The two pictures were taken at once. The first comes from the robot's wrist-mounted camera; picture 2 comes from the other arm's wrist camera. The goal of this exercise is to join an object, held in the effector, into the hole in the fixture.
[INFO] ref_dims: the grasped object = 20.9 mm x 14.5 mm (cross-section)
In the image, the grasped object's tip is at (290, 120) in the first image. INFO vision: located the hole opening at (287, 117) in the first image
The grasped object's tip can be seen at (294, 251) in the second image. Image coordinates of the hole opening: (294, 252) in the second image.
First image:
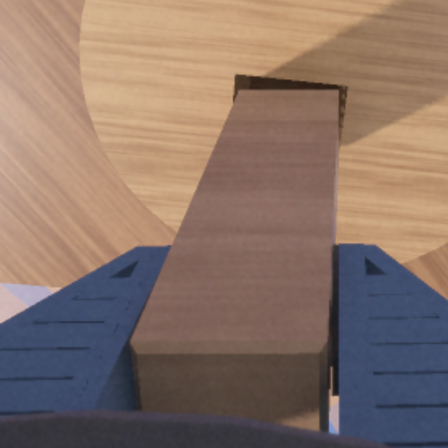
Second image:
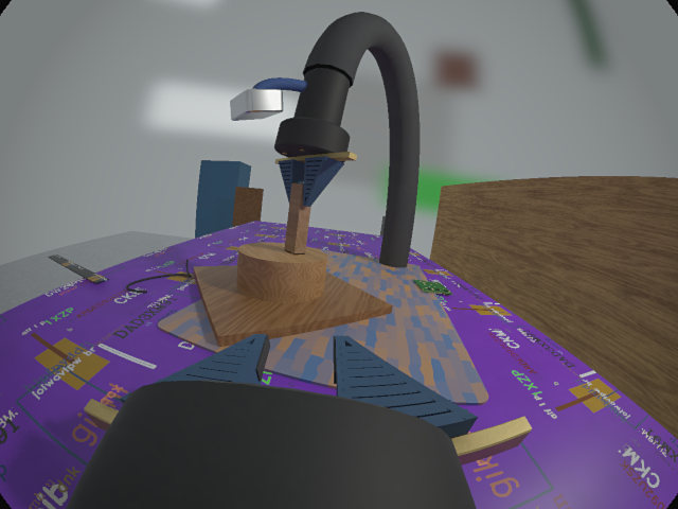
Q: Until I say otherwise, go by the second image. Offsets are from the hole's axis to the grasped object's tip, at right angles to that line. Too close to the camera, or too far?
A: Too far.

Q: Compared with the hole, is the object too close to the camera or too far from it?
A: Too far

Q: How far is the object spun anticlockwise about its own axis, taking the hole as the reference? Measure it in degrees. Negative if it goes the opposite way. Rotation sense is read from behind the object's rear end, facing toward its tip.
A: 6.7

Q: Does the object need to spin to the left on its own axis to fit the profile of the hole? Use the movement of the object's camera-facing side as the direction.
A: yes

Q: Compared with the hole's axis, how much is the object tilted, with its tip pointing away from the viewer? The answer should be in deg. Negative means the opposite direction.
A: 1.1

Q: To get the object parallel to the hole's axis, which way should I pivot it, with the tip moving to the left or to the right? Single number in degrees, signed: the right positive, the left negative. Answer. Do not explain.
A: 0.5
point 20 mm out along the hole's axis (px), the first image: (280, 161)
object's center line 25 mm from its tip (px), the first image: (278, 177)
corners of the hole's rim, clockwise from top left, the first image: (235, 73), (348, 85), (338, 160), (228, 149)
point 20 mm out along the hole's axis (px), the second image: (296, 234)
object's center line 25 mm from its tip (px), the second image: (297, 229)
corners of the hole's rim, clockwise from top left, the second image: (283, 249), (296, 249), (306, 254), (292, 254)
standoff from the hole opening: 0.4 mm
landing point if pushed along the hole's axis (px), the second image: (294, 252)
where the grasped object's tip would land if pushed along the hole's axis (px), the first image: (290, 119)
